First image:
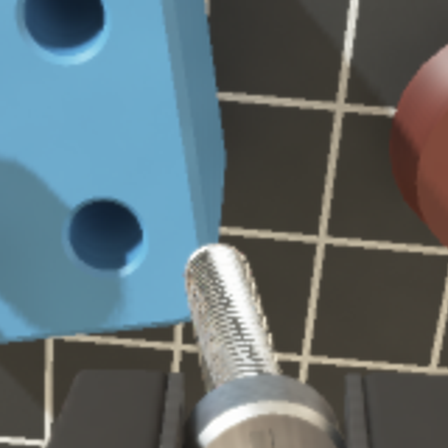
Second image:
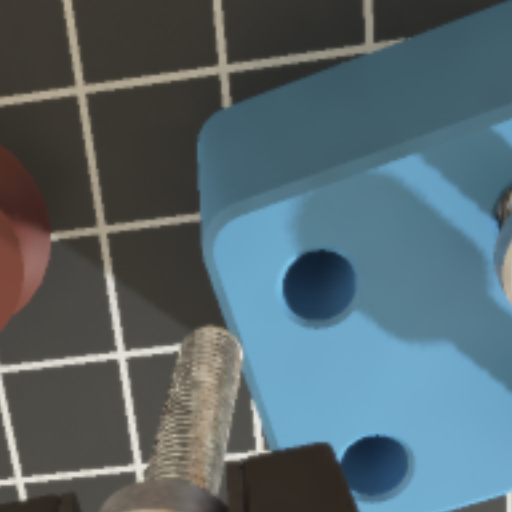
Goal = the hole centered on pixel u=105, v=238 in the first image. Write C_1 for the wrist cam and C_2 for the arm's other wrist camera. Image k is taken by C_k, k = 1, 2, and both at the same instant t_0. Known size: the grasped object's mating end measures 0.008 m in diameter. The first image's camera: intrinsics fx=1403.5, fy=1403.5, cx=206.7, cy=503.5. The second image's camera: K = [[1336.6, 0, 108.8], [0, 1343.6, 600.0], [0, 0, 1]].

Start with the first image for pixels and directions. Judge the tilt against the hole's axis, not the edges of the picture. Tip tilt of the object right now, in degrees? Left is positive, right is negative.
+7°
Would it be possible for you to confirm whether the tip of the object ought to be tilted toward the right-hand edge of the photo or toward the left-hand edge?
It ought to be tilted toward the right-hand edge.
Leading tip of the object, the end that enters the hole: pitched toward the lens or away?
Away
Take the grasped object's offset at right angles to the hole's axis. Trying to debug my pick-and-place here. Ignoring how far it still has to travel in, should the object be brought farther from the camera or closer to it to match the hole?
Farther
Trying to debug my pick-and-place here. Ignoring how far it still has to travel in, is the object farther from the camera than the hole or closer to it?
Closer
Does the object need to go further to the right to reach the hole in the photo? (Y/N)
N
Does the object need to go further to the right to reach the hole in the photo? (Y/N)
N
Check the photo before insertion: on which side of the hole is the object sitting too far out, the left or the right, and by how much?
The right, 14 mm
